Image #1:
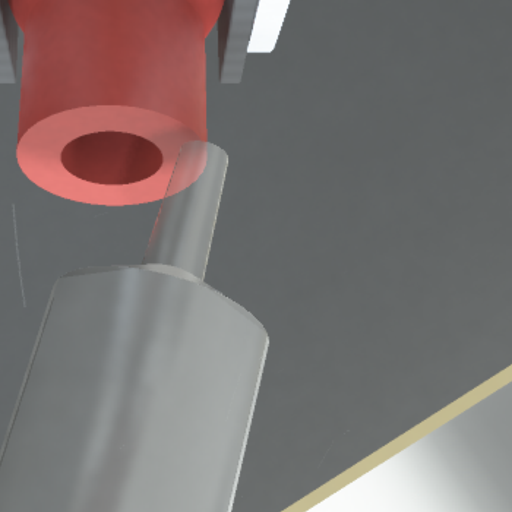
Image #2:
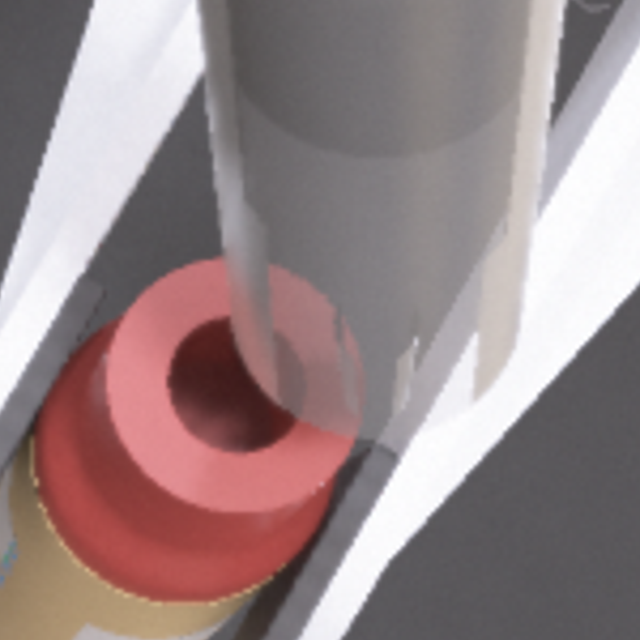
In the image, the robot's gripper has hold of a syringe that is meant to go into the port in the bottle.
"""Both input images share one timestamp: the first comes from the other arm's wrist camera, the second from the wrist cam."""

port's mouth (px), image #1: (111, 159)
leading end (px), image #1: (204, 154)
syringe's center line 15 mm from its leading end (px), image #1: (151, 348)
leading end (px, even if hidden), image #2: (376, 391)
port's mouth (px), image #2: (237, 384)
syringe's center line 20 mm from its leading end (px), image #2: (377, 245)
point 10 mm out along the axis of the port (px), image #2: (272, 337)
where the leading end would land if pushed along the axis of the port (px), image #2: (370, 397)
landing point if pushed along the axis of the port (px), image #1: (204, 137)
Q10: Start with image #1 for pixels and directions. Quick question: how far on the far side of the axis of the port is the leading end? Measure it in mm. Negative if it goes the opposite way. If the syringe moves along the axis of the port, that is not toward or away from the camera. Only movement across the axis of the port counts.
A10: -2.9
